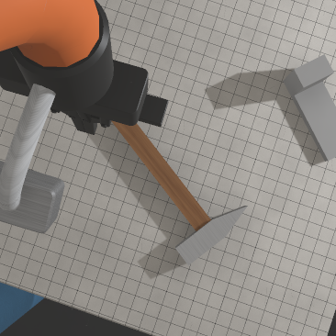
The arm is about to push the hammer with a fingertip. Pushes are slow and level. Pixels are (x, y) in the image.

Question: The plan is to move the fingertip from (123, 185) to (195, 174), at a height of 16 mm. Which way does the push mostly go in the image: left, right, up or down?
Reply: right

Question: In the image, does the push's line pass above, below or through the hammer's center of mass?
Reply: Above it

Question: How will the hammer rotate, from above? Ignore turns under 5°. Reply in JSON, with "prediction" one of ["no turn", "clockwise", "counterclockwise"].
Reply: {"prediction": "clockwise"}
